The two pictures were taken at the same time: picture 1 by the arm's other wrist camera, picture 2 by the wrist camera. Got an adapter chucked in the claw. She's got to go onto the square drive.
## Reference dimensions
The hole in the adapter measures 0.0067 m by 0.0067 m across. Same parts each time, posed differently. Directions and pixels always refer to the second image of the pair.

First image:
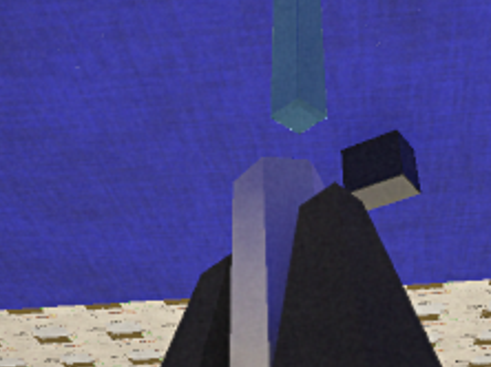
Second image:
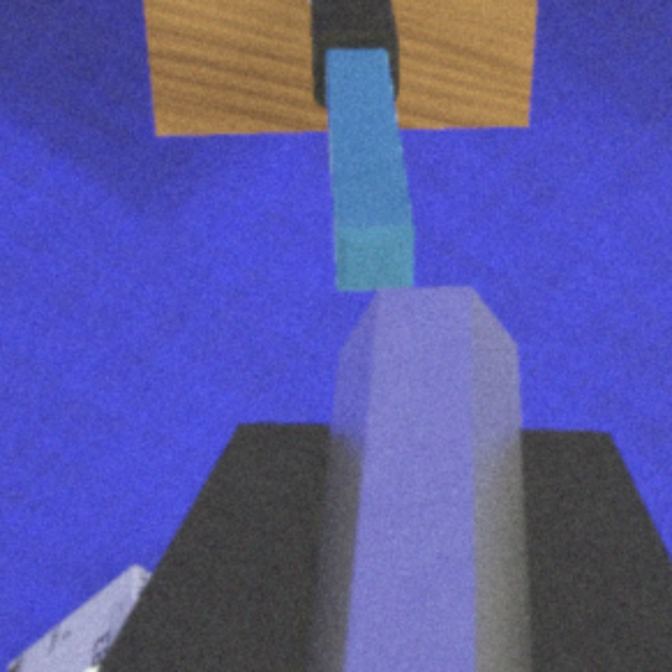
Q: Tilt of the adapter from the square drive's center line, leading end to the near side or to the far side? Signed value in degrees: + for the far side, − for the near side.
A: -2
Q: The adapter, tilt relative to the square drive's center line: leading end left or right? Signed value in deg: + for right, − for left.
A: +7
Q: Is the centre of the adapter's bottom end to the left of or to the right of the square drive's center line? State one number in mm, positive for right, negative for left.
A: +3
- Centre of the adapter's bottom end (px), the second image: (428, 345)
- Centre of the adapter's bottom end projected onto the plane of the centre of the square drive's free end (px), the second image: (417, 269)
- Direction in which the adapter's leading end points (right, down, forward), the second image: [-0.02, -0.51, 0.86]

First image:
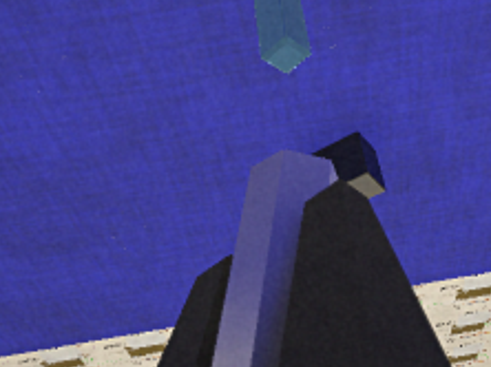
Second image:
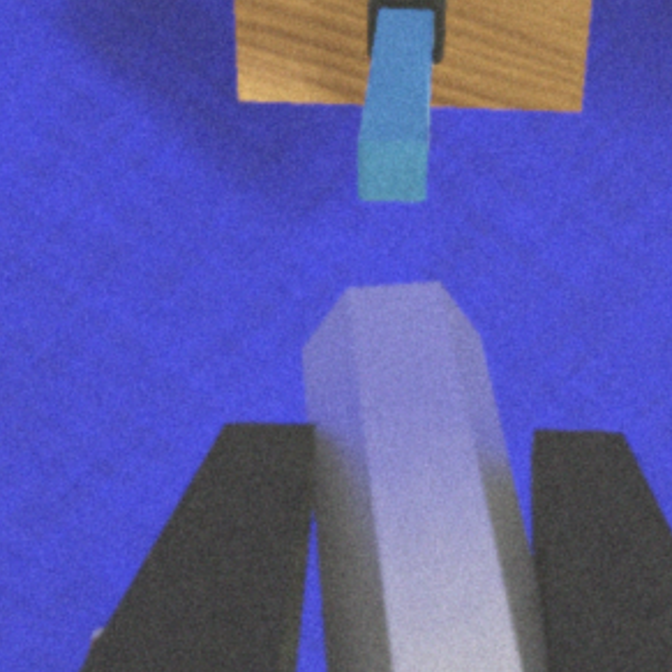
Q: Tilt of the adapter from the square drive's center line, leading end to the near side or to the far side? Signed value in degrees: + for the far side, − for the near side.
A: -9
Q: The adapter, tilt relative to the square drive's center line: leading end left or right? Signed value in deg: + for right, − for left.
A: -10
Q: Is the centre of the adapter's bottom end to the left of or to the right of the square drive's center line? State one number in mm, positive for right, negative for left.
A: +1
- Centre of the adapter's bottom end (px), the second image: (391, 339)
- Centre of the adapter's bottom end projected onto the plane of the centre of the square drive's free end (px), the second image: (403, 182)
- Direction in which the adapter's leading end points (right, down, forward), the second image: [-0.17, -0.58, 0.80]

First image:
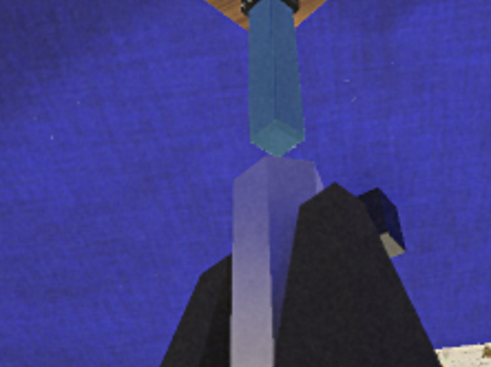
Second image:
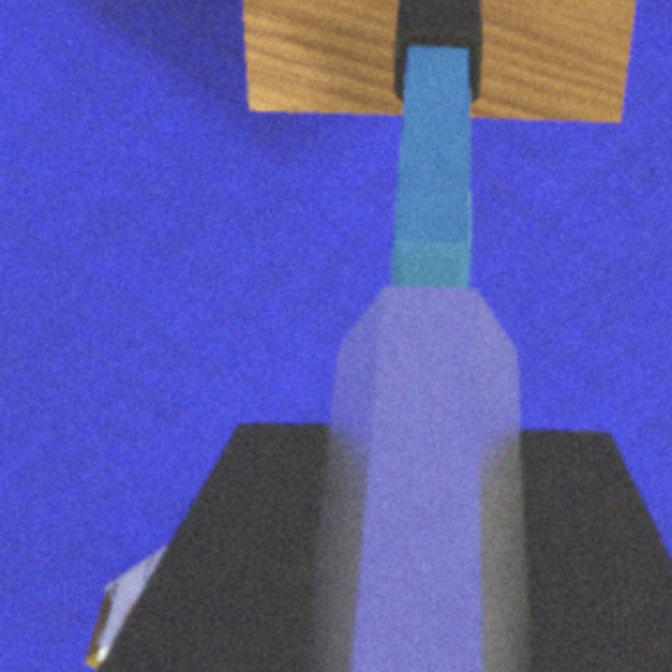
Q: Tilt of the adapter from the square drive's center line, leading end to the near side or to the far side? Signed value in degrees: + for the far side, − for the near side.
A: 0
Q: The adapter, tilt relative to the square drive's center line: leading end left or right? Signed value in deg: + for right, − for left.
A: 0
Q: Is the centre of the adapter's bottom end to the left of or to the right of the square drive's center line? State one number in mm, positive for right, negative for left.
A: 0
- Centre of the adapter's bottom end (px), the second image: (428, 345)
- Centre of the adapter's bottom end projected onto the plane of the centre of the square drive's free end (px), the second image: (430, 279)
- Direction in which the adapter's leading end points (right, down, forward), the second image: [-0.02, -0.51, 0.86]

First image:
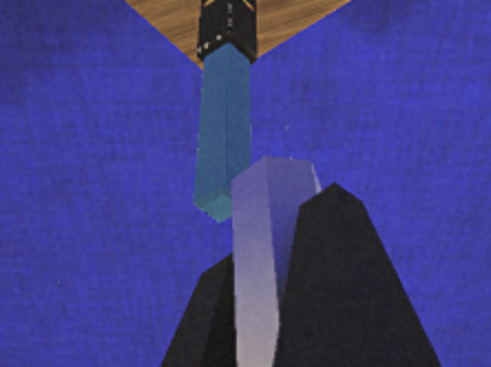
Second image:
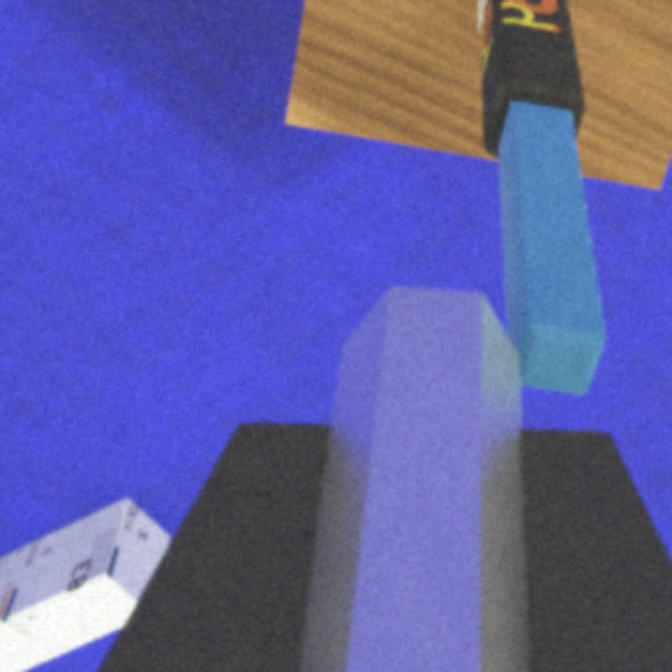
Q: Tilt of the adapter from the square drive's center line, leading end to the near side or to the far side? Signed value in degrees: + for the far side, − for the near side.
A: +2
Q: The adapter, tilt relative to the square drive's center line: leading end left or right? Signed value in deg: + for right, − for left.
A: +1
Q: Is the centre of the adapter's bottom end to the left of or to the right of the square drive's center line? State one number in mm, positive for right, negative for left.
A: -10
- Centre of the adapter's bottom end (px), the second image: (431, 348)
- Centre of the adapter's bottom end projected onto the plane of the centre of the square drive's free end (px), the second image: (431, 344)
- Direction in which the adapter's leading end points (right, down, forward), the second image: [0.00, -0.48, 0.88]

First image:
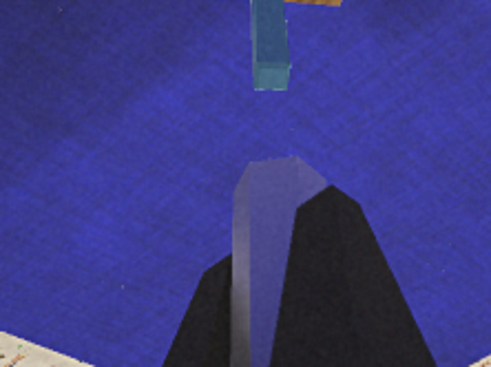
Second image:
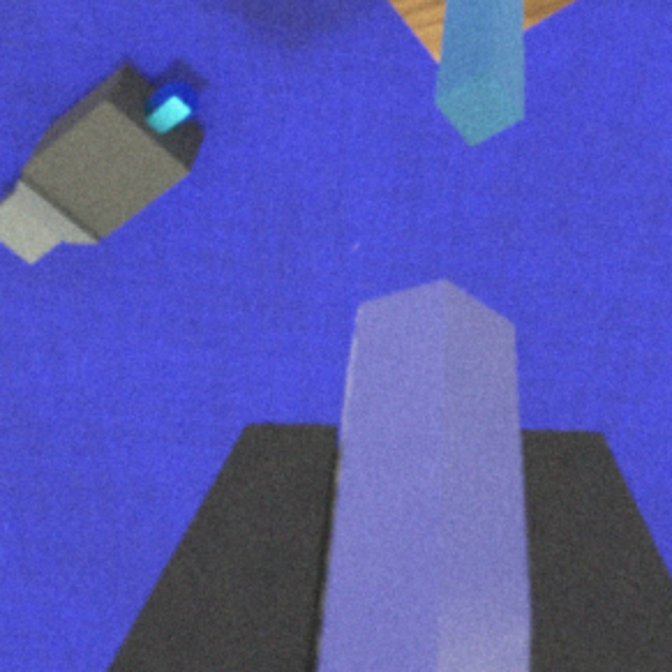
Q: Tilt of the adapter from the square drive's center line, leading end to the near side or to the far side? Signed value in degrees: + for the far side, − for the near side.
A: +1
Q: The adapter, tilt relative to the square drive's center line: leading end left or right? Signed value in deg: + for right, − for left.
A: -2
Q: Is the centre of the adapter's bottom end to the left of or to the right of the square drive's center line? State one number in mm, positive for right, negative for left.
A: -3
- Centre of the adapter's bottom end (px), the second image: (430, 345)
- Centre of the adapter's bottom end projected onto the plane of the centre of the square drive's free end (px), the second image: (448, 136)
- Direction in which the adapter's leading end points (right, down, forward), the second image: [-0.02, -0.51, 0.86]

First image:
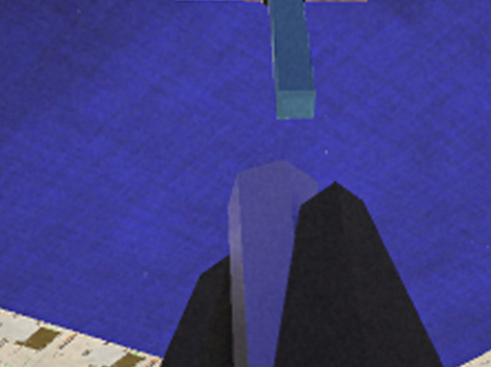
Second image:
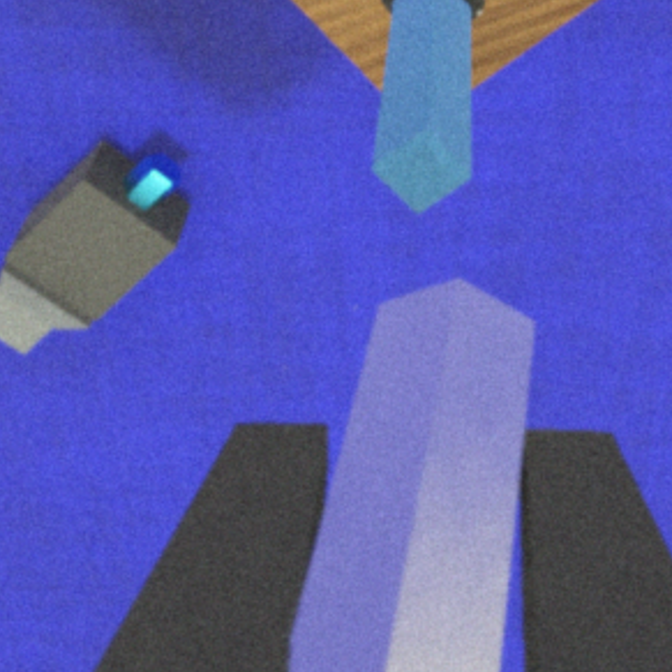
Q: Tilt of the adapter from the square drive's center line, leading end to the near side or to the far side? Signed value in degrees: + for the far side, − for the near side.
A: -3
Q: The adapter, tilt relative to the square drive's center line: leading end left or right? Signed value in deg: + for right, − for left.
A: +6
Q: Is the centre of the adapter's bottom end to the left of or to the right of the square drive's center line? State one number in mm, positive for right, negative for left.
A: +3
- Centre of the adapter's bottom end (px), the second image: (455, 342)
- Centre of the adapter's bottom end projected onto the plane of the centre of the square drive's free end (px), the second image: (457, 212)
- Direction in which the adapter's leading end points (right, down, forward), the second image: [0.10, -0.54, 0.83]
